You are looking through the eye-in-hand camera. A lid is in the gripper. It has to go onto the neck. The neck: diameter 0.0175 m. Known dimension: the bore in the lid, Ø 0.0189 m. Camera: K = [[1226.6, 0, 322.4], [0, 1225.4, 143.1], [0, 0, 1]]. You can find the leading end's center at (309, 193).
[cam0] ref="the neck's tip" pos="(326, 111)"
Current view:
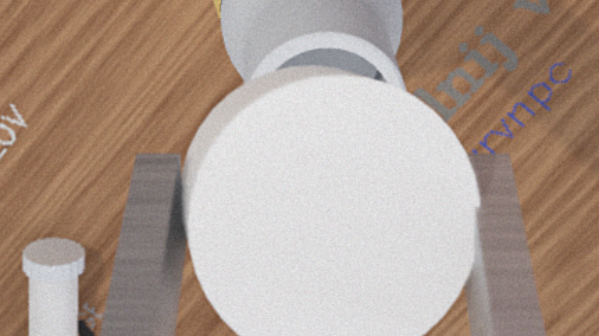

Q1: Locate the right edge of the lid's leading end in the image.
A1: (433, 174)
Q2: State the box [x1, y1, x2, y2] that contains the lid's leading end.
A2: [180, 65, 433, 318]
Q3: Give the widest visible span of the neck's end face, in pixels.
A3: 165 px
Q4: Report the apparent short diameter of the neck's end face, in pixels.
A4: 152 px
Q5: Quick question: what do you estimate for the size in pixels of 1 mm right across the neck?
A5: 9.5
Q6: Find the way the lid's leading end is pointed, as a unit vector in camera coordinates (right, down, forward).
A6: [-0.16, -0.12, 0.98]
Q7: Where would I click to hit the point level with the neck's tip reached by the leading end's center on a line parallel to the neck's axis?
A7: (301, 117)
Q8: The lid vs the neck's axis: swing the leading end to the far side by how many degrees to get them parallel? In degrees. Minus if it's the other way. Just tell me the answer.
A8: -16
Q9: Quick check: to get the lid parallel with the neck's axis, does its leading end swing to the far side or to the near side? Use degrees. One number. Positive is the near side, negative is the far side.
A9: 16
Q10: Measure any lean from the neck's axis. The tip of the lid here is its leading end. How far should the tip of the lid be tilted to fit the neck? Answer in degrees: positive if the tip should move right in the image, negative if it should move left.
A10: +8°
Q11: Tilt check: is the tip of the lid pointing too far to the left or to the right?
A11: left
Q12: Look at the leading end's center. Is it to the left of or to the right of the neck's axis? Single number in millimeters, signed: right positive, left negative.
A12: -3
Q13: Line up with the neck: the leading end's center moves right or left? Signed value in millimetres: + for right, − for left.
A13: 3
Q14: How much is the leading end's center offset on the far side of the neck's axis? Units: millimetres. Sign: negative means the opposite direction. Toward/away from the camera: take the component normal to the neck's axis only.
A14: 0
